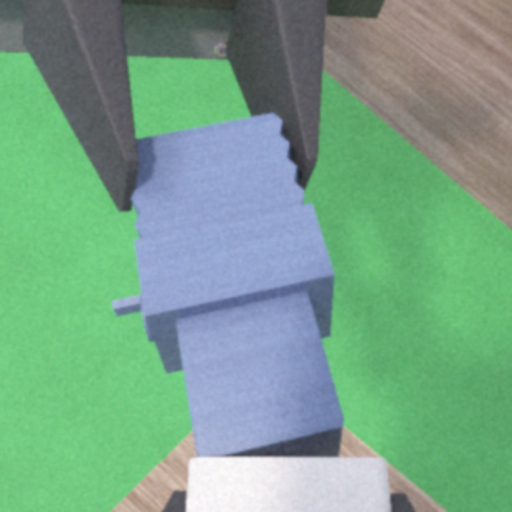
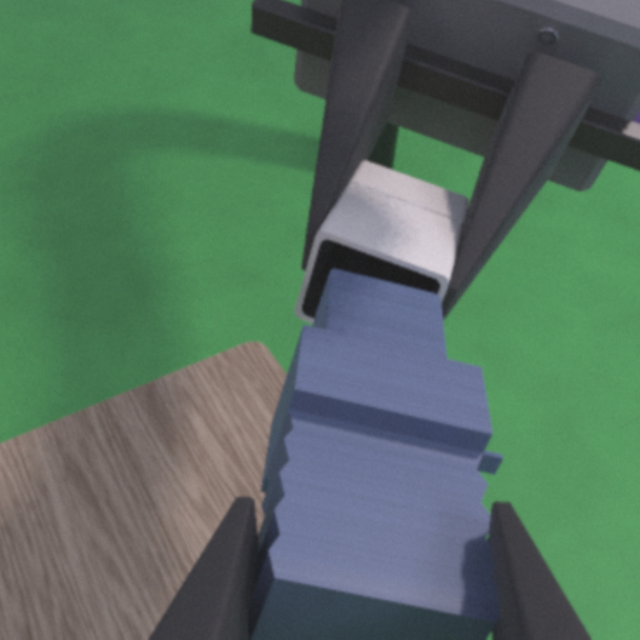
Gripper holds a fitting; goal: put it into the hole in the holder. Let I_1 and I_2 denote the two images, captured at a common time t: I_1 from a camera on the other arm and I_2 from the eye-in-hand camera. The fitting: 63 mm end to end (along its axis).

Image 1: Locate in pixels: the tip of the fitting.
x=274, y=459

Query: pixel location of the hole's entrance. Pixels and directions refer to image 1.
x=287, y=477

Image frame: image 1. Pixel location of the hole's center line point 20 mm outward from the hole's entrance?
x=287, y=349

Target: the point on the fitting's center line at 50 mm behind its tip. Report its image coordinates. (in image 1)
x=217, y=198

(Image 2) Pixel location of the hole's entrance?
x=368, y=297

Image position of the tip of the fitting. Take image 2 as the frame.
x=374, y=311

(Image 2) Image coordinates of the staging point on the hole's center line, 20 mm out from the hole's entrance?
x=343, y=358

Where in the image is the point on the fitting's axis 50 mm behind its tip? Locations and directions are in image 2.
x=372, y=541

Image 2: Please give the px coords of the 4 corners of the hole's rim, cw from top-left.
x=321, y=236, x=443, y=281, x=414, y=356, x=299, y=313

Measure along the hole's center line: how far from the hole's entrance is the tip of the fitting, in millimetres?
3 mm

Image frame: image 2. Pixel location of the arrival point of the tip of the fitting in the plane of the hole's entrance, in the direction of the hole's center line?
x=377, y=304

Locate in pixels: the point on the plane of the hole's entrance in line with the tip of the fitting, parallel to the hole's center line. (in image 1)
x=274, y=478

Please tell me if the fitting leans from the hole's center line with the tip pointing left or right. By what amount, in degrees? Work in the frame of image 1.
Right, 13 degrees

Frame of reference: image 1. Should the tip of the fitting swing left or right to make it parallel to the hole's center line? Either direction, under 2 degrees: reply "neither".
Left

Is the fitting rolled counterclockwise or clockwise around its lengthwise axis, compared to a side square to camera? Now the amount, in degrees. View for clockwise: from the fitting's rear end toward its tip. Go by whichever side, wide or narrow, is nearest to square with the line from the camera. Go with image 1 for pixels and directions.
Counterclockwise, 2 degrees

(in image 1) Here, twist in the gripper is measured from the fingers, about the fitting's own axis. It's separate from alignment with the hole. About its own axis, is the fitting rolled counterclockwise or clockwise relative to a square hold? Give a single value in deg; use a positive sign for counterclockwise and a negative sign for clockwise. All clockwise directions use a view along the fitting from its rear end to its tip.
-16

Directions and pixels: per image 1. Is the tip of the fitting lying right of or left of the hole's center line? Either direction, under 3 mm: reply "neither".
neither

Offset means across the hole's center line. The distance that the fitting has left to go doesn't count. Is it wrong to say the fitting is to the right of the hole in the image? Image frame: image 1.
Yes

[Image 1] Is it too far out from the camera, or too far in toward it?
Too far out from the camera, 1 mm.

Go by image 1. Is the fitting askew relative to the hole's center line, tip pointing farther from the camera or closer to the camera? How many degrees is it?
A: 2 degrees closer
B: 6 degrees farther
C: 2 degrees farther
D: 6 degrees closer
A

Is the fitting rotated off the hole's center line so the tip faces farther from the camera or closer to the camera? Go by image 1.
Closer
